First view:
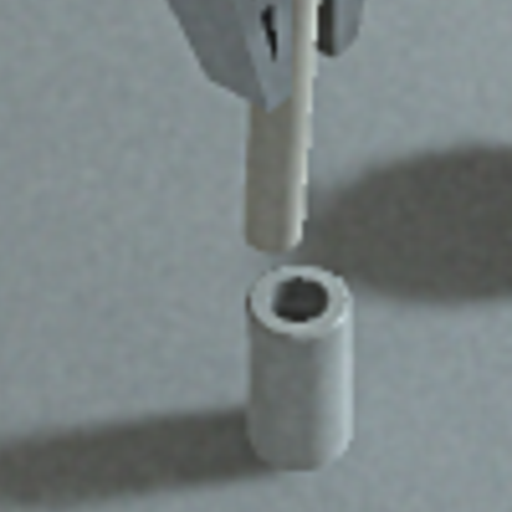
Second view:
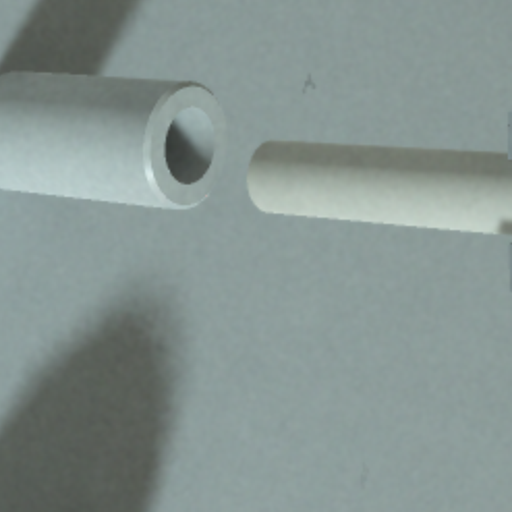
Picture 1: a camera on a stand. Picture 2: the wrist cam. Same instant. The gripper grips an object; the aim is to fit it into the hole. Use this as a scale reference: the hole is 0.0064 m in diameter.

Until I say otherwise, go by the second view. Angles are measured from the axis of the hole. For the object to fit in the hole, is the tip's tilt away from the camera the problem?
Yes
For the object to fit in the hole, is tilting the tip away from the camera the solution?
No
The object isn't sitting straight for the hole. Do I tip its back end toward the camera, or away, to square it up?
Away
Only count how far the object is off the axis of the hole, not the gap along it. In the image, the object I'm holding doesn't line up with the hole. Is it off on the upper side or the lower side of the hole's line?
lower
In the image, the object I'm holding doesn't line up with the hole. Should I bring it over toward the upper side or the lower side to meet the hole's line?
upper
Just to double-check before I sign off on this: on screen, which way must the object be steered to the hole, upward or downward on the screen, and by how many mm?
Upward, 1.9 mm
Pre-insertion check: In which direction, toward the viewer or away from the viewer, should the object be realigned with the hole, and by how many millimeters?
Toward the viewer, 6.4 mm
